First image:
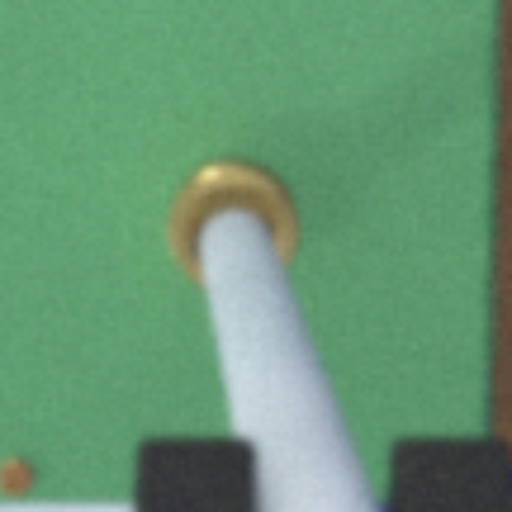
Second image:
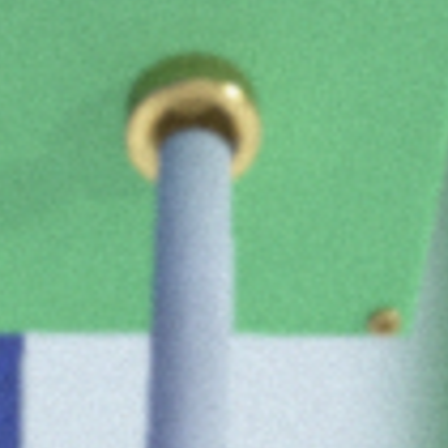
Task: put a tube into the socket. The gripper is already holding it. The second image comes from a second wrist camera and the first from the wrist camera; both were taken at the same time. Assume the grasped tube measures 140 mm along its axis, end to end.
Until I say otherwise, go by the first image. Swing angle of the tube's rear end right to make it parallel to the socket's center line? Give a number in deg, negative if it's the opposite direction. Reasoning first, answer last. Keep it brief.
Tip at x=235, y=246
50 mm back along its center line: x=261, y=333
If it were straight, that would be at x=244, y=343
The difference has a component of 16.8 px right
At about 8.48 px/mm, that's 16.8 / 8.48 = 2.0 mm
Its rear end leans asin(2.0 / 50) = 2° that way, so its tip points left
Answer: -2
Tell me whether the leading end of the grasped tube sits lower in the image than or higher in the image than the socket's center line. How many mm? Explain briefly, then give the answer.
Tip at x=235, y=246, socket at x=234, y=231
Gap along the axis ≈ 6.3 mm
Pushed straight in, it lands at x=235, y=236
Its miss has a component of 4.9 px down in the image
Scale that way ≈ 6.53 px/mm
Offset = 4.9 / 6.53 = 0.8 mm
Answer: Lower, 0.8 mm
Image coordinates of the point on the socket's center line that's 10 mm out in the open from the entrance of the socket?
x=235, y=246
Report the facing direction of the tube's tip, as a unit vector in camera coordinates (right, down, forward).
[-0.05, -0.11, 0.99]
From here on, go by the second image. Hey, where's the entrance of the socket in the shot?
x=193, y=139
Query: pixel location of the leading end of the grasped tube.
x=193, y=161
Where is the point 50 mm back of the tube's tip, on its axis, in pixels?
x=190, y=416
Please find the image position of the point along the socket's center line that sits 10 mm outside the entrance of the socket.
x=195, y=181
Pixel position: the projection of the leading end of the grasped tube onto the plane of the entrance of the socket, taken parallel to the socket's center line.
x=192, y=134
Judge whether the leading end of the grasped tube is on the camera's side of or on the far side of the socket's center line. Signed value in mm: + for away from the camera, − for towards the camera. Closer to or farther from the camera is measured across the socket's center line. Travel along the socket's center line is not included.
-0.8
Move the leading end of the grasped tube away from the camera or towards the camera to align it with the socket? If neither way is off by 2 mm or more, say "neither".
neither
